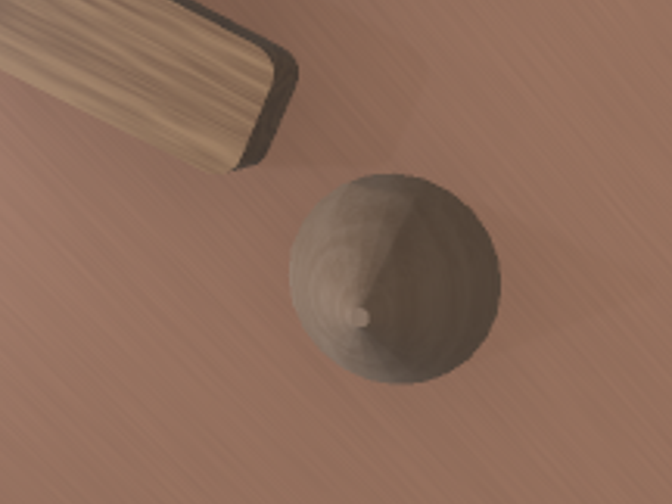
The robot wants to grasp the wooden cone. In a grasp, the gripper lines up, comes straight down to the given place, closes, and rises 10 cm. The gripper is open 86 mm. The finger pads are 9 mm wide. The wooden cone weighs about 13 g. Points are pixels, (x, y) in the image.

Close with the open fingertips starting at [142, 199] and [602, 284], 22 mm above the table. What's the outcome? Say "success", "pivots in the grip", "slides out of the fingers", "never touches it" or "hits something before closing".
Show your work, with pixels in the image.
Way in: clear.
The fingers overlap it by 10 mm from their tips.
They meet a corner or a slope.
That's too steep for friction to hold.
Answer: slides out of the fingers
